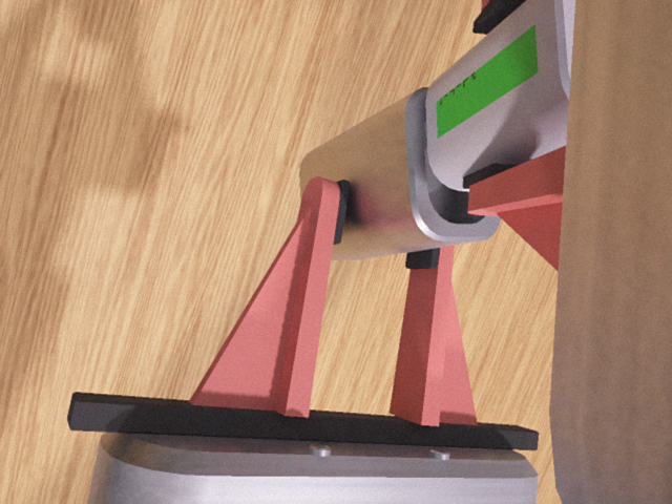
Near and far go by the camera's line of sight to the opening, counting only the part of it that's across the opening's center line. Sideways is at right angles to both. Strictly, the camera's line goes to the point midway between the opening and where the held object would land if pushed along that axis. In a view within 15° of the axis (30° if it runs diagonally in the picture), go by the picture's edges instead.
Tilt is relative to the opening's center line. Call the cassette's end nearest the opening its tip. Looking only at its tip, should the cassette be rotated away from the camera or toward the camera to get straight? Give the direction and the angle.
Toward the camera, 8°

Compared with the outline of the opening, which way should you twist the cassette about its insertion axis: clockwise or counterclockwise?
Twist it counterclockwise.

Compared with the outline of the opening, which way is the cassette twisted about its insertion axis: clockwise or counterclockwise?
It's twisted clockwise.

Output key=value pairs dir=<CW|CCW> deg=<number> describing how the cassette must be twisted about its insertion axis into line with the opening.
dir=CCW deg=4

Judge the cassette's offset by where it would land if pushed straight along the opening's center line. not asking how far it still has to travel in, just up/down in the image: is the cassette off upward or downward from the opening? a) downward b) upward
b

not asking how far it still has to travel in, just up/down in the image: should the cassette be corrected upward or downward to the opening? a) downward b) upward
a

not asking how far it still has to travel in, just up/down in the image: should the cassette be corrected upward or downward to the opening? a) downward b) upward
a

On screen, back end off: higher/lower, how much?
Higher, 6°

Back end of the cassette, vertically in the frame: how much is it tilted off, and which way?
6°, up

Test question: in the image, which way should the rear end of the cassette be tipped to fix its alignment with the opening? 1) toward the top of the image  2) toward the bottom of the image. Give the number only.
2
